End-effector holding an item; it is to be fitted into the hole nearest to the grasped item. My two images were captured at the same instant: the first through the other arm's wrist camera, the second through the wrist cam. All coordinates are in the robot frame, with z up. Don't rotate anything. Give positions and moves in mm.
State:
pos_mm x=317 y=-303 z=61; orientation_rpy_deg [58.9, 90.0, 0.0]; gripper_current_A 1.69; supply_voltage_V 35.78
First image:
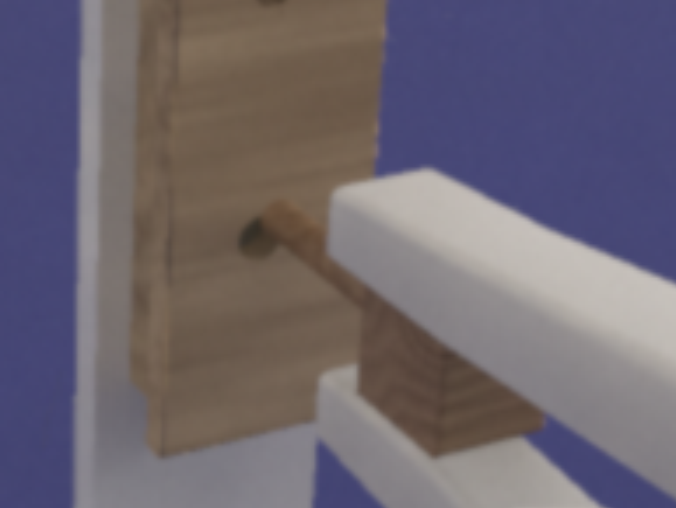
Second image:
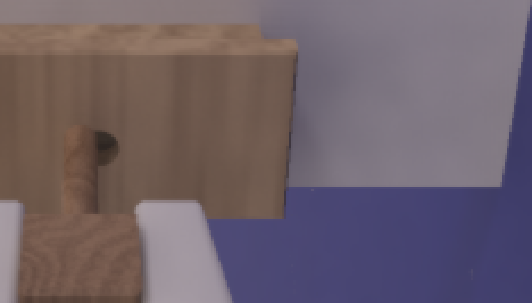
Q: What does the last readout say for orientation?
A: [58.9, 90.0, 0.0]
